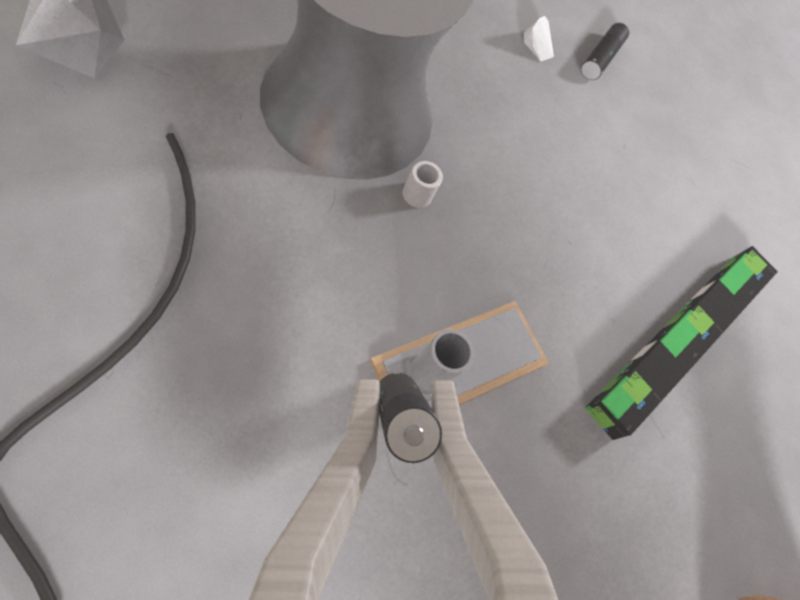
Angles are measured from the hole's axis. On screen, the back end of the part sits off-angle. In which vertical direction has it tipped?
Down

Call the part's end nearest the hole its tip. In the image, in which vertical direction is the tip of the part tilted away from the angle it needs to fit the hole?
Up

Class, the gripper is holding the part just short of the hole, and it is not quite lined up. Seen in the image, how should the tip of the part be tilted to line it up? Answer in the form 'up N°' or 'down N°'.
down 25.1°

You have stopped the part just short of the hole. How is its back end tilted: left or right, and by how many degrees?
Left, 7.5°

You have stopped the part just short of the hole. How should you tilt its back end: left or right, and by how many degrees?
Right, 7.5°

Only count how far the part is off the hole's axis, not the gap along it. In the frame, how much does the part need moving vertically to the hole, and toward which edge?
28.2 mm, toward the top edge

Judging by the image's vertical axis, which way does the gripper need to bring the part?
Up

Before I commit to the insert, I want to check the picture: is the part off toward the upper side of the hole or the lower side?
It's off toward the lower side in the picture.

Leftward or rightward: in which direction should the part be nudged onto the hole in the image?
Rightward
